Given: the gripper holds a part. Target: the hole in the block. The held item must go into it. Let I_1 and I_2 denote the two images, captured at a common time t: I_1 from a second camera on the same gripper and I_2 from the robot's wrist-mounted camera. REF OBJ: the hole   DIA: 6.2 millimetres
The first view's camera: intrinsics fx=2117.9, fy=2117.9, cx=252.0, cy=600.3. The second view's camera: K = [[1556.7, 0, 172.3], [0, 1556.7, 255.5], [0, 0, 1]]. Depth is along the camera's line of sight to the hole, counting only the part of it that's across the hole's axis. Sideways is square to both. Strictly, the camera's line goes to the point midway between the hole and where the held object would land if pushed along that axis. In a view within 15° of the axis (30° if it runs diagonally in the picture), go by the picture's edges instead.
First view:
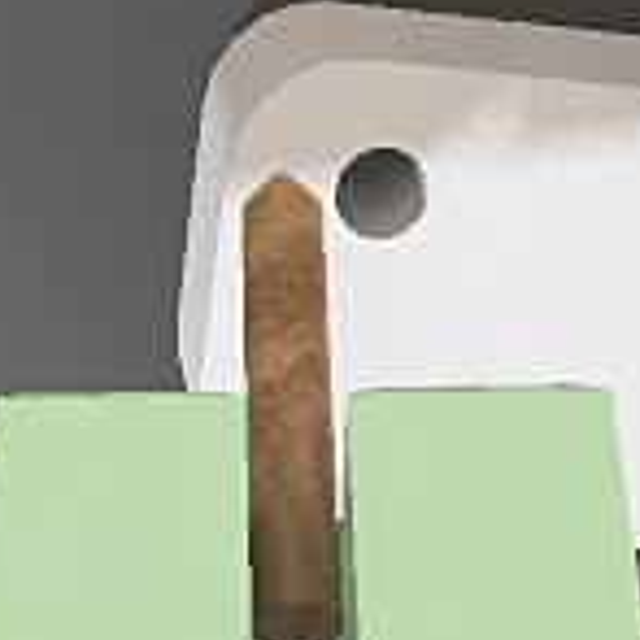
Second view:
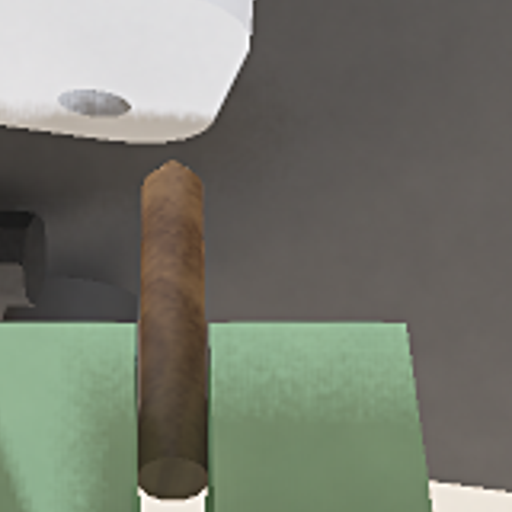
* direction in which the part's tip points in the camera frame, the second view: [0.00, -0.70, 0.71]
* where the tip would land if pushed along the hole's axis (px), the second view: (177, 122)
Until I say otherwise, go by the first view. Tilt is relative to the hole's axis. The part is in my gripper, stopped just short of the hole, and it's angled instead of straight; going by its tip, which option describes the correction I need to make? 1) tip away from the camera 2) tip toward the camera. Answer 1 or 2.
1
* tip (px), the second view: (172, 165)
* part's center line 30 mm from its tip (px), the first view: (295, 575)
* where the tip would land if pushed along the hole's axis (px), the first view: (273, 159)
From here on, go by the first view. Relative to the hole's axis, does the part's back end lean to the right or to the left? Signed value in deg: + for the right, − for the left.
-17
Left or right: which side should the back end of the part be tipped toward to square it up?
Right
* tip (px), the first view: (281, 177)
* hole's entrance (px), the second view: (94, 103)
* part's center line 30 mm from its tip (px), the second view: (172, 441)
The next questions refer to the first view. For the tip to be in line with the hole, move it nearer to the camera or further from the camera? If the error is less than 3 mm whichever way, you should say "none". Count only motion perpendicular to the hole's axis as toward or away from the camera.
further
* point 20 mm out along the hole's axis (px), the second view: (67, 332)
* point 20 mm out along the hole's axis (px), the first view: (438, 296)
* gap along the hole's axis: 4 mm
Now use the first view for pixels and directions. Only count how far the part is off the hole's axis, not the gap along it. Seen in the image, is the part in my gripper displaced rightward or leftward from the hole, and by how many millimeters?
Leftward, 5 mm
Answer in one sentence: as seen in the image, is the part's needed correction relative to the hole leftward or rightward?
Its needed correction is rightward.
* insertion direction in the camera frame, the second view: [0.10, -0.96, 0.27]
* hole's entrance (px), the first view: (381, 194)
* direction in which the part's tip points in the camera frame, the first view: [-0.02, -0.84, 0.54]
